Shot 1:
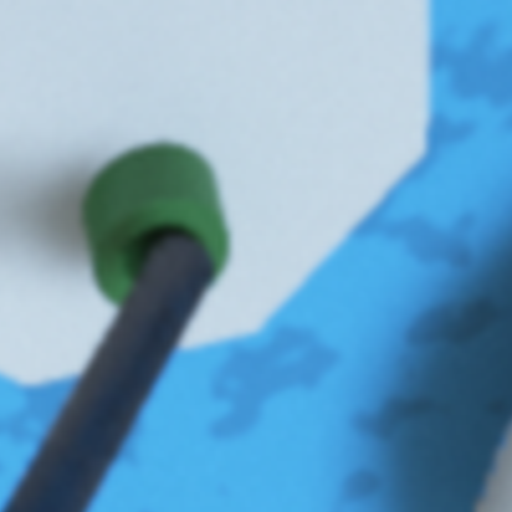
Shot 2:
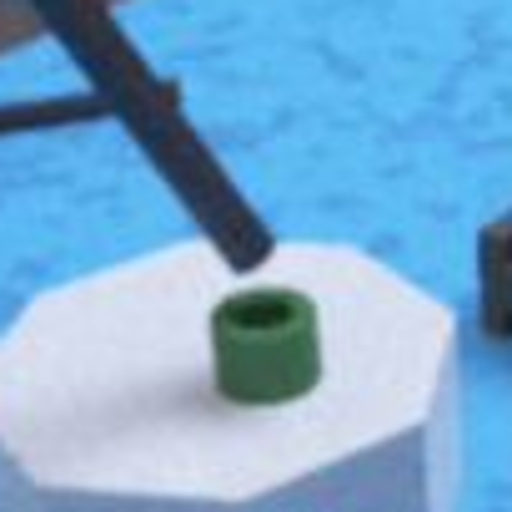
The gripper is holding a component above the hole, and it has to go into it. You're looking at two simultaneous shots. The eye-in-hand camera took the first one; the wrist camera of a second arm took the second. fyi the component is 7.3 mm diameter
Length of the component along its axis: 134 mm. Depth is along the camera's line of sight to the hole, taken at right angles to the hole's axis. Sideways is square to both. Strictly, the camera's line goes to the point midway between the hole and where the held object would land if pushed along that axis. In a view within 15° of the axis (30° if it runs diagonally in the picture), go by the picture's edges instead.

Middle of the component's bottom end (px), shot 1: [181, 268]
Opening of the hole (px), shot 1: [161, 260]
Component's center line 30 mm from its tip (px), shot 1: [84, 440]
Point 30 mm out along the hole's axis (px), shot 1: [201, 453]
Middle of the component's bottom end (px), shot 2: [253, 256]
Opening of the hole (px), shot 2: [261, 311]
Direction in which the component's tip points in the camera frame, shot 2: [0.53, 0.67, 0.52]
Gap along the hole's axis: 6.2 mm
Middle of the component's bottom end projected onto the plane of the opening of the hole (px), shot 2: [259, 297]
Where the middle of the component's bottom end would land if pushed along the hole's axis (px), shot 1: [173, 230]
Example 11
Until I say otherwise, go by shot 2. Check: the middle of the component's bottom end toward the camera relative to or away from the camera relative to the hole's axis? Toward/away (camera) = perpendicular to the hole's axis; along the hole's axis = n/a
Away
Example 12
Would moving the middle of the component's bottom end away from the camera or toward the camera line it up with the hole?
Toward
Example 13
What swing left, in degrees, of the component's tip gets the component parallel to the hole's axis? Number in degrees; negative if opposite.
26
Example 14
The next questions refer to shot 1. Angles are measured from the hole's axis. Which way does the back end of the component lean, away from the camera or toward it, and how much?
Toward the camera, 11 degrees.
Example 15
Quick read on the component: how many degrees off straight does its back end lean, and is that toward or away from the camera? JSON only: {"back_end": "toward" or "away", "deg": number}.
{"back_end": "toward", "deg": 11}
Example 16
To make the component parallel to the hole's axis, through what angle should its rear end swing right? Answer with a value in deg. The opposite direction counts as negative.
24
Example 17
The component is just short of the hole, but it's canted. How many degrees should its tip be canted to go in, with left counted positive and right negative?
+24°
